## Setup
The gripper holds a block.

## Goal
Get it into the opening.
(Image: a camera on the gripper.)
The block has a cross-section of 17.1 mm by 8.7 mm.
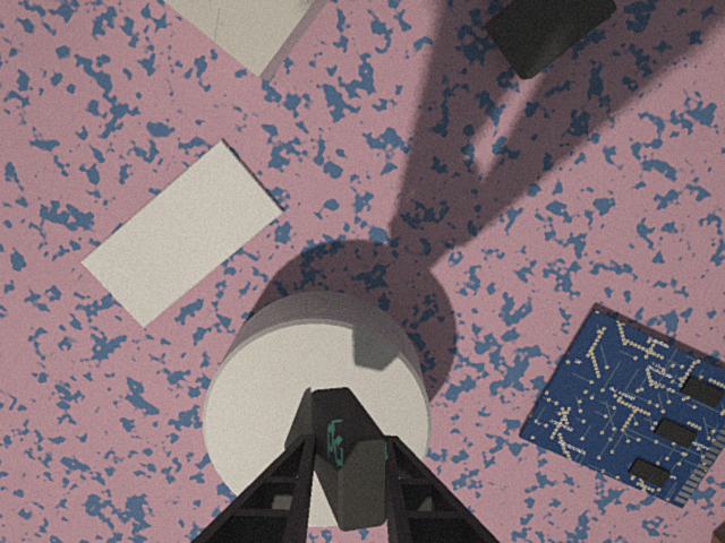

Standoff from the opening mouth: 19.8 mm

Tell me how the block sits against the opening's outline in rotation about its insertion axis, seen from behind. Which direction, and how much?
Counterclockwise, 19 degrees
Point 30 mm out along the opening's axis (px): (306, 500)

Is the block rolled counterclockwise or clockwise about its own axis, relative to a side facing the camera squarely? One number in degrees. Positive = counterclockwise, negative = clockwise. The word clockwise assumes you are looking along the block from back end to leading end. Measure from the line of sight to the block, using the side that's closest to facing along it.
-27
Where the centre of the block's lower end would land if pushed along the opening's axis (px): (334, 385)
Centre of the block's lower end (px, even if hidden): (330, 426)

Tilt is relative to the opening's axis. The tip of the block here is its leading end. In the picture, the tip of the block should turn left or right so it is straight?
right

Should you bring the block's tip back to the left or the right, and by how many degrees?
The right, 15°
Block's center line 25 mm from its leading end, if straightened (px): (324, 498)

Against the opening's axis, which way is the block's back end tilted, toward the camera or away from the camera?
Toward
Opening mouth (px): (316, 425)
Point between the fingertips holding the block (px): (348, 444)
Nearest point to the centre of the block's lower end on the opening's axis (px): (310, 471)

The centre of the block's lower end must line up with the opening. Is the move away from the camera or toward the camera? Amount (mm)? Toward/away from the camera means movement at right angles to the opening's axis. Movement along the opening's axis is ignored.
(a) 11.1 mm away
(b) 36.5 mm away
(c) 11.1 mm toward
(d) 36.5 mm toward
a

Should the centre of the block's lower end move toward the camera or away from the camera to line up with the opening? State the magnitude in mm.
Away, 11.1 mm
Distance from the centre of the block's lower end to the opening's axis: 11.5 mm
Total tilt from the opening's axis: 16 degrees
